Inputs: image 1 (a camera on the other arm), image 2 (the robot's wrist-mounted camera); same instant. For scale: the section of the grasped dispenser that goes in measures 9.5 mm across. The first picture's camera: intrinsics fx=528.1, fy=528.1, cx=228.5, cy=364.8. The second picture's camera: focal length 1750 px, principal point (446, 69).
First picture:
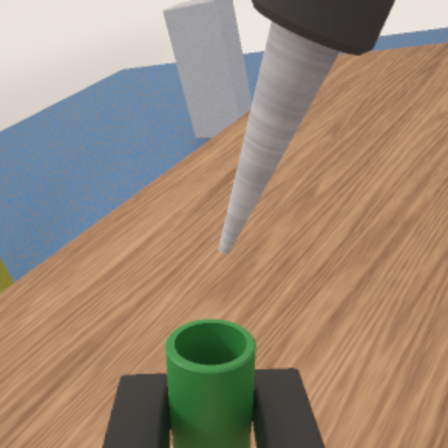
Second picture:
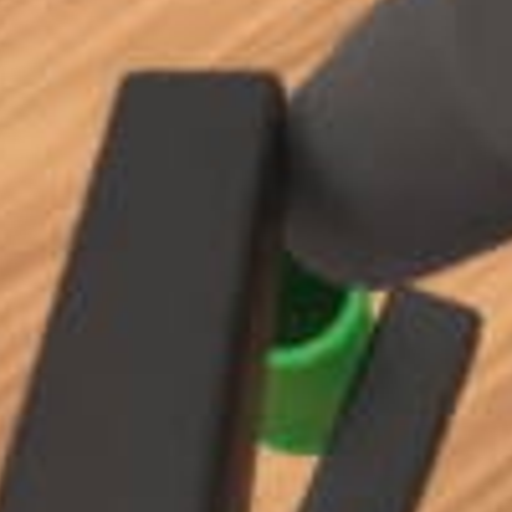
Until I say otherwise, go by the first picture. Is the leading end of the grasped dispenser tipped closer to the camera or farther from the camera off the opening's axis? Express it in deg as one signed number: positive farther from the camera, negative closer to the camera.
4

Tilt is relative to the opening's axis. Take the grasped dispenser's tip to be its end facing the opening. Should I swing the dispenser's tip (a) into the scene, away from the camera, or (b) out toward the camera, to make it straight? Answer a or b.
b

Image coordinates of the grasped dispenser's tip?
(224, 250)

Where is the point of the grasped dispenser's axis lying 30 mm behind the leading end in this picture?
(299, 52)

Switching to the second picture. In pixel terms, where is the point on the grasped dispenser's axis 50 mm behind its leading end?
(431, 134)

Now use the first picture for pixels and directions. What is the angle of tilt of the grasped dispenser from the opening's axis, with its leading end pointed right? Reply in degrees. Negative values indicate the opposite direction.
-18

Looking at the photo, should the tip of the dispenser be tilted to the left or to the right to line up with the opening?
To the right.

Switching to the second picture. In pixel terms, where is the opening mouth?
(283, 284)

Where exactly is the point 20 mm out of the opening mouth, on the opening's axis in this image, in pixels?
(265, 218)

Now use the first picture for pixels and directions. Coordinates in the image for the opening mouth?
(210, 342)

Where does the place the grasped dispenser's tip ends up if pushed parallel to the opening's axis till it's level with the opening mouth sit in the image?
(223, 344)

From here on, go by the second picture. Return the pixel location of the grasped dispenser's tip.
(287, 237)

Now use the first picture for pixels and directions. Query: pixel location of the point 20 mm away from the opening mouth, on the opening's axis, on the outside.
(209, 242)

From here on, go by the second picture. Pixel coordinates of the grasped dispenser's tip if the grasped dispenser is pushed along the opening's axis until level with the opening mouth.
(302, 297)
